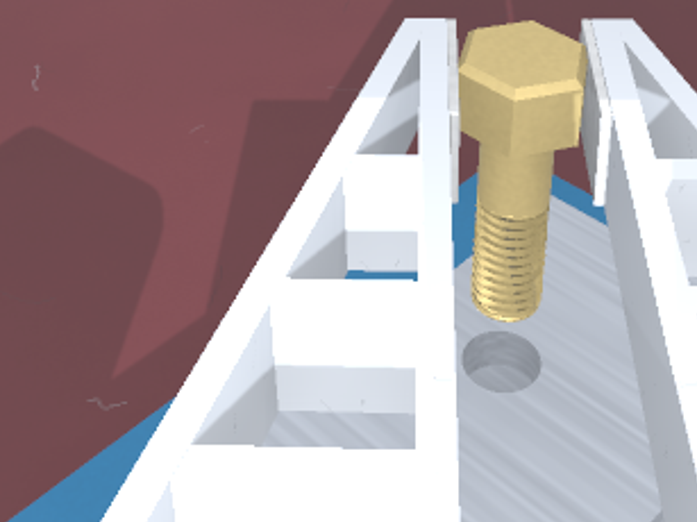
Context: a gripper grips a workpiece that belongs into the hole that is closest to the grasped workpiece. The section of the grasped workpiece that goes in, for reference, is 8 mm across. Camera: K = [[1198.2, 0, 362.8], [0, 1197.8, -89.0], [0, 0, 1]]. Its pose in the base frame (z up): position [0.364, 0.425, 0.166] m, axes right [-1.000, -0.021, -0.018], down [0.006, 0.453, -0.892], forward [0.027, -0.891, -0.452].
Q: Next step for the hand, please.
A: It's lined up and straight, so slide it straight in.

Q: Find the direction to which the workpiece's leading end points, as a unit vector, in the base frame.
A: [0.02, 0.00, -1.00]

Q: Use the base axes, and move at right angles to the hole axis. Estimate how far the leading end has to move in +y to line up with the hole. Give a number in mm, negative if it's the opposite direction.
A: -0.3

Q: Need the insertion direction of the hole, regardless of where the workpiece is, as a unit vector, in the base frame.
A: [0.00, 0.00, -1.00]
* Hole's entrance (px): x=501, y=360
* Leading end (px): x=505, y=297
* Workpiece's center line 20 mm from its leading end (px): x=516, y=155
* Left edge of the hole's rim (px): x=461, y=357
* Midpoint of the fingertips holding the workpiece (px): x=516, y=61
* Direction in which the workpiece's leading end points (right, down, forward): [0.00, 0.89, 0.45]

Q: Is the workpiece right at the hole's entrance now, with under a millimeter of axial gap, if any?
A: No
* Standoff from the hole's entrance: 10.1 mm
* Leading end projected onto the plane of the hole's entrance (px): x=502, y=362
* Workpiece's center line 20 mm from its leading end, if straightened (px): x=512, y=155
